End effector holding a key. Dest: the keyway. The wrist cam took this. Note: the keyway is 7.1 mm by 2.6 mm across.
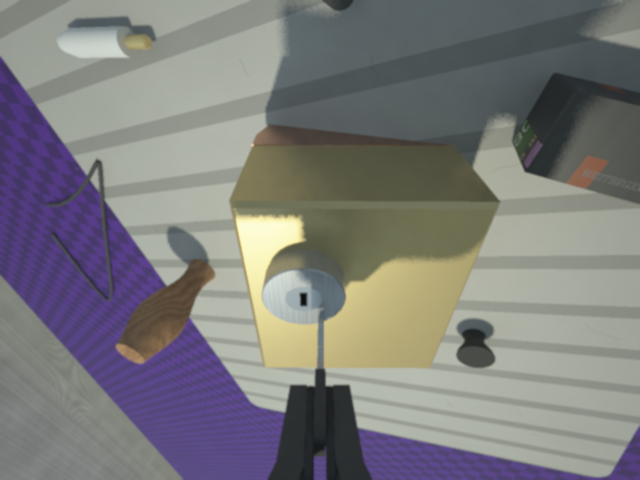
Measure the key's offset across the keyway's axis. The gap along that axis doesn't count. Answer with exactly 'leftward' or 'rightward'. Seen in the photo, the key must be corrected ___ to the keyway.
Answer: leftward

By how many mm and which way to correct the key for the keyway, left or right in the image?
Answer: 6.2 mm left

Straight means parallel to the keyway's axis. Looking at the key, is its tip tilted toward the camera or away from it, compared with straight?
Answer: toward

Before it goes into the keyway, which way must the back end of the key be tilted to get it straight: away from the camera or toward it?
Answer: The back end must be tilted 2° toward the camera.

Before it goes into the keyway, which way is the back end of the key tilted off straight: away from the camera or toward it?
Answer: The back end is tilted 2° away from the camera.

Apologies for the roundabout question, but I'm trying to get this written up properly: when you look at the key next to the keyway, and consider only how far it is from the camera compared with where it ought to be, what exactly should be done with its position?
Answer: Move it closer to the camera

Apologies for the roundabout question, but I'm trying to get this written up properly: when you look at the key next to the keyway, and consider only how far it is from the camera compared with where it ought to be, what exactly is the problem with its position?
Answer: It's too far from the camera
